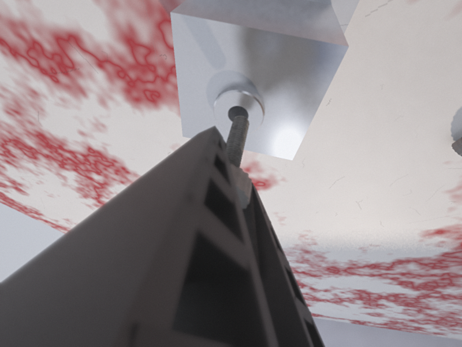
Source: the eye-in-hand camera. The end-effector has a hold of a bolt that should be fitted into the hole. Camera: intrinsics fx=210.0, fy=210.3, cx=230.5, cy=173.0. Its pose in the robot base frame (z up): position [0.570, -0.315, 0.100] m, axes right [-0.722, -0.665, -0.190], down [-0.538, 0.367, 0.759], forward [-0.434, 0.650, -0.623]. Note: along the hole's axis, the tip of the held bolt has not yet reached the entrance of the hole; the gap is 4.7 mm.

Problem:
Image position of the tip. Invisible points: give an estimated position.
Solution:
[241, 122]
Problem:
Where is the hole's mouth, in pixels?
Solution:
[238, 115]
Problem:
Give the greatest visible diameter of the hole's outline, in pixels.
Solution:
21
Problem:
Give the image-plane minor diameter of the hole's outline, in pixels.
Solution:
18
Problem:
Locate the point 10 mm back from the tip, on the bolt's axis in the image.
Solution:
[234, 145]
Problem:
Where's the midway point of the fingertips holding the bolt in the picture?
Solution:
[231, 164]
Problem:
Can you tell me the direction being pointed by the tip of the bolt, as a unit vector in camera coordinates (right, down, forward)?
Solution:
[0.19, -0.76, 0.62]
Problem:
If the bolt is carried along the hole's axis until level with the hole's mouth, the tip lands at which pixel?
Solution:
[243, 113]
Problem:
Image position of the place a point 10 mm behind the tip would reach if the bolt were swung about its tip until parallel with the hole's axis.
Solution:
[234, 145]
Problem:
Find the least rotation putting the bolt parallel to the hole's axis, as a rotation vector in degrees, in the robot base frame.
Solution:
[0, 0, 0]
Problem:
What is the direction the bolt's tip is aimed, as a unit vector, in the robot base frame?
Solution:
[0.00, 0.00, -1.00]
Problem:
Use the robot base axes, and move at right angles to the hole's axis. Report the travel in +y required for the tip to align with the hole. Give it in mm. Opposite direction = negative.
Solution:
+1.9
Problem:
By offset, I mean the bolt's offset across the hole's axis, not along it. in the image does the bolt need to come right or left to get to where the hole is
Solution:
left
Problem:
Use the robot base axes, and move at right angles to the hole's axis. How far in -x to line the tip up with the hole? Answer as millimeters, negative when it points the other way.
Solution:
-0.6
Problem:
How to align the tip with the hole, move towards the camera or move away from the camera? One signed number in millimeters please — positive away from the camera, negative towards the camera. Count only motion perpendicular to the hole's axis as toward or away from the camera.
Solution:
+1.3
